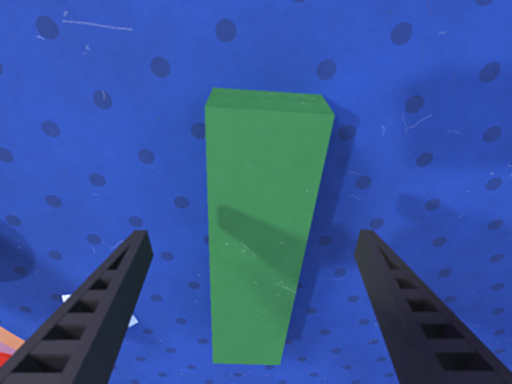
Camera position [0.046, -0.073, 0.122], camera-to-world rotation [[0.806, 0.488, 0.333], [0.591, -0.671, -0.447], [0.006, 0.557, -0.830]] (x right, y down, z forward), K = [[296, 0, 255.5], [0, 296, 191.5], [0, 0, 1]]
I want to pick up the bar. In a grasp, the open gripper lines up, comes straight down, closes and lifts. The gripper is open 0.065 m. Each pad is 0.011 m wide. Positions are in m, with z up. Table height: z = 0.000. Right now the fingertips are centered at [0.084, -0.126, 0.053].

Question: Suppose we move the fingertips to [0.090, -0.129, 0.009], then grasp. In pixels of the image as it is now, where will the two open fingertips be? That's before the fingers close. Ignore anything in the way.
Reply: [188, 184] and [332, 184]

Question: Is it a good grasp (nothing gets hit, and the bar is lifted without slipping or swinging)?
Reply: Yes.

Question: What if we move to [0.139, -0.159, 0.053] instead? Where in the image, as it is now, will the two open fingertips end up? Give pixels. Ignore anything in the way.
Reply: [235, 344] and [387, 344]

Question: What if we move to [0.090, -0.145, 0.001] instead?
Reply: [175, 198] and [306, 198]

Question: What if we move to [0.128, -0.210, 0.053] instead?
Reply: [158, 383] and [290, 382]

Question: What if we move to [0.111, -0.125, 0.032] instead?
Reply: [229, 233] and [389, 233]

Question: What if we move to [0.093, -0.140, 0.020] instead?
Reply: [177, 217] and [325, 217]

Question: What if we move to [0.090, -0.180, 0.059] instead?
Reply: [99, 344] and [267, 343]

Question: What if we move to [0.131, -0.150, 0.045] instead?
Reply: [232, 311] and [383, 310]
